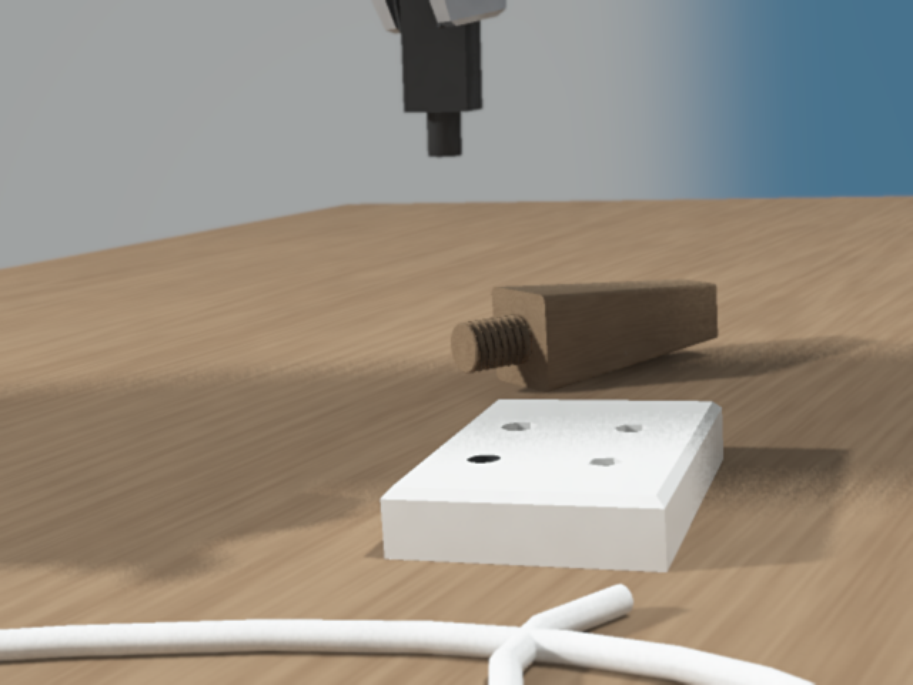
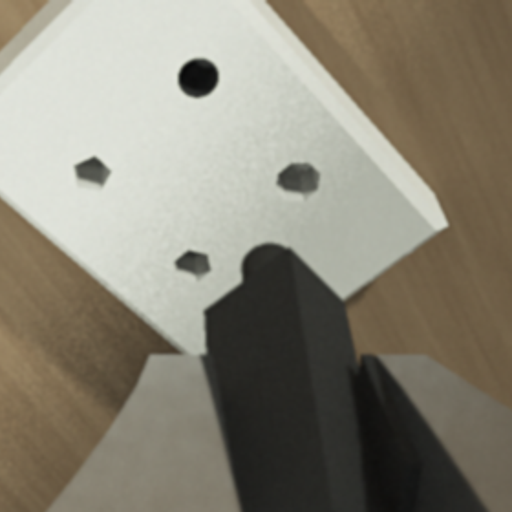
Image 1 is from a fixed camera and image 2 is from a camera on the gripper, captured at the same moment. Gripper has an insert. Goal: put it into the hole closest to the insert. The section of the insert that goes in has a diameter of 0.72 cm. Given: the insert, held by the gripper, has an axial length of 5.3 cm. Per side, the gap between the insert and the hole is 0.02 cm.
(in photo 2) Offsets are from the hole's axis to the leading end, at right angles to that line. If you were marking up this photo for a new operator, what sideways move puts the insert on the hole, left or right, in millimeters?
Left, 5.0 mm
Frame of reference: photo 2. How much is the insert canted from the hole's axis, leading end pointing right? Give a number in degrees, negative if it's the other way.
2.3
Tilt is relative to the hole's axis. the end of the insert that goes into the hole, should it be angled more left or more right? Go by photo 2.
left
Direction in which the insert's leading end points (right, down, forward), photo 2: [0.04, -0.67, 0.74]
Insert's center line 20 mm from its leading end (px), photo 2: (280, 359)
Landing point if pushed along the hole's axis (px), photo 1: (464, 456)
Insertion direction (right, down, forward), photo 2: [0.00, -0.66, 0.75]
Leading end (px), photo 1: (445, 155)
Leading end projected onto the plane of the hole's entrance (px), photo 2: (225, 64)
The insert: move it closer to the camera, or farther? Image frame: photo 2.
Farther
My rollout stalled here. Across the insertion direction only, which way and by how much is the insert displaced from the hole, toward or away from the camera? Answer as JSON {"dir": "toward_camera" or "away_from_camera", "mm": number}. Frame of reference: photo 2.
{"dir": "toward_camera", "mm": 1.2}
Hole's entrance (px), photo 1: (483, 458)
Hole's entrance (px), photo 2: (198, 78)
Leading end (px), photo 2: (267, 264)
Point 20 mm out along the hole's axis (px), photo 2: (206, 129)
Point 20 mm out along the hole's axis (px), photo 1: (478, 366)
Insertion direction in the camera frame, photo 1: [0.06, 0.98, 0.18]
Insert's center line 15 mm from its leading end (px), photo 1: (442, 82)
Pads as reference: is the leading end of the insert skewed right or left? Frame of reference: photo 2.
Right
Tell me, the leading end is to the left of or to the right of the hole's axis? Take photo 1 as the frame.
Left
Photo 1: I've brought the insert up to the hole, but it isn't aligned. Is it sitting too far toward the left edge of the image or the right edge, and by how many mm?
The left edge, 4.2 mm
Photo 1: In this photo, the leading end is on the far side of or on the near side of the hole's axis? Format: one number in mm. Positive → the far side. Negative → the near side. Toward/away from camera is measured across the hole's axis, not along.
3.0
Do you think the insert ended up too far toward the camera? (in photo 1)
No
